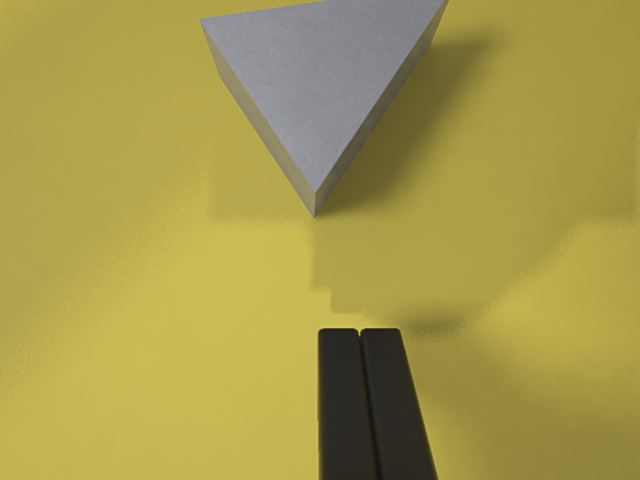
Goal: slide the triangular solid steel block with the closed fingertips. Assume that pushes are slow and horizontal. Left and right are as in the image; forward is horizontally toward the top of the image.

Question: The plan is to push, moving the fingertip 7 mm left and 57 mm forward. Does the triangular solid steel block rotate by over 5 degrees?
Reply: Yes

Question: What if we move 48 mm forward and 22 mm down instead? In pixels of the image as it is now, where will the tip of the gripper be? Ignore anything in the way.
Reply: (348, 168)
